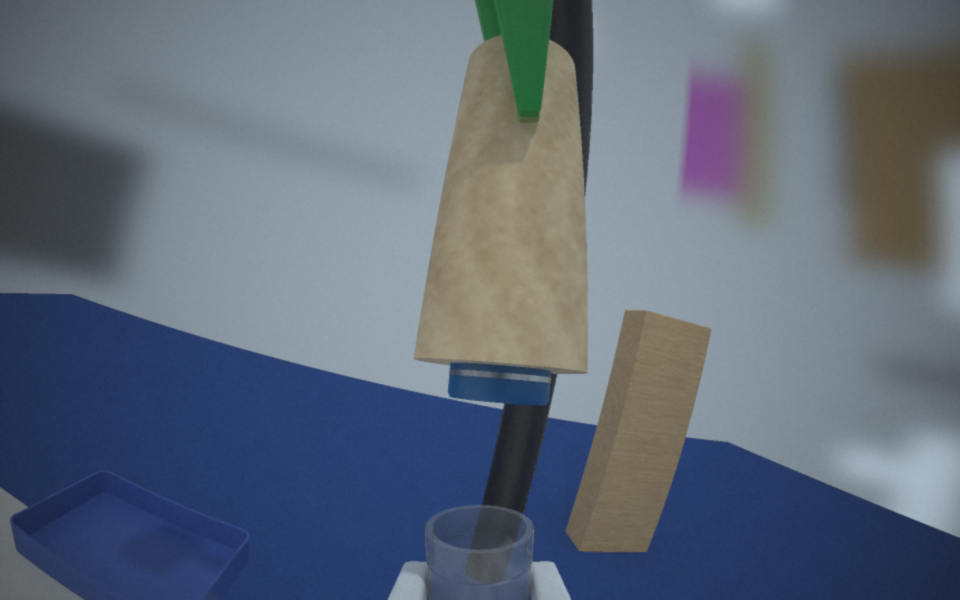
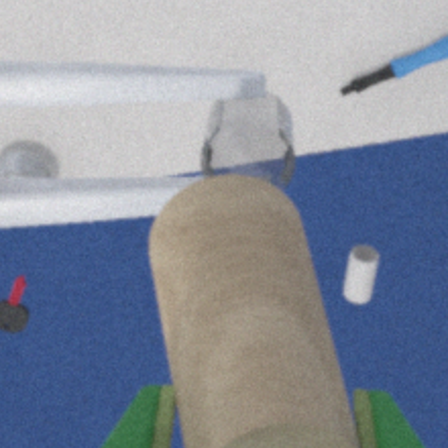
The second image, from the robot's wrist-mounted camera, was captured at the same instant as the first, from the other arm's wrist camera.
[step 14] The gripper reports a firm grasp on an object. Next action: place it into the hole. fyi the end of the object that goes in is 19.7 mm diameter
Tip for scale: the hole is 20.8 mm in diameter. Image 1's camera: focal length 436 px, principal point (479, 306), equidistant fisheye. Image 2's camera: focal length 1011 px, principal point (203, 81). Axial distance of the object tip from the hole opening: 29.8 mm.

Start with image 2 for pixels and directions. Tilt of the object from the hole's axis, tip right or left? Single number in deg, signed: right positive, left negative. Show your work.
Tip at (223, 227)
50 mm back along its center line: (255, 372)
If it were straight, that would be at (211, 354)
The difference has a component of 44.8 px right
At about 5.64 px/mm, that's 44.8 / 5.64 = 7.9 mm
Its back end leans asin(7.9 / 50) = 9° that way, so its tip points left
Final answer: -9
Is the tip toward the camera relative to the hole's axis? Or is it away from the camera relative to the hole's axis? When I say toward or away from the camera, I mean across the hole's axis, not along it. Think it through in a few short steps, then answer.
Image 2: tip at (223, 227), hole at (247, 161)
Image 1: tip at (497, 401), hole at (479, 526)
Let g be the gap along the axis, d the offset away from image 2's camera, and s the offset to the right in image 2
s ≈ -4.6 mm
In image 2 it looks 15.1 mm out along the axis: 0.38 g + 0.92 d + 0.02 s = 15.1
In image 1 it looks 24.1 mm out along the axis: 0.89 g - 0.05 d + 0.46 s = 24.1
Solving: g = 29.7 mm, d = 4.2 mm
Final answer: away
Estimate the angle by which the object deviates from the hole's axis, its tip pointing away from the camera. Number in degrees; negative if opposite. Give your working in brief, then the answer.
If it were straight, the object would be seen about 26° from end-on
It's seen about 31° from end-on
Its back end leans 31 - 26 = 5° away from the camera, so its tip points toward the camera
Final answer: -5
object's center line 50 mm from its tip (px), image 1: (515, 166)
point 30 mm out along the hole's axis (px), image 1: (479, 395)
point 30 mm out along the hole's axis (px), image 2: (245, 213)
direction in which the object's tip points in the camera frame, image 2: [-0.10, -0.38, 0.92]
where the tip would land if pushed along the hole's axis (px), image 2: (228, 174)
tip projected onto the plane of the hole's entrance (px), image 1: (496, 537)
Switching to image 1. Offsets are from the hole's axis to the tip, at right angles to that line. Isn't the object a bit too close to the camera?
Yes
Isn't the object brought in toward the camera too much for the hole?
Yes
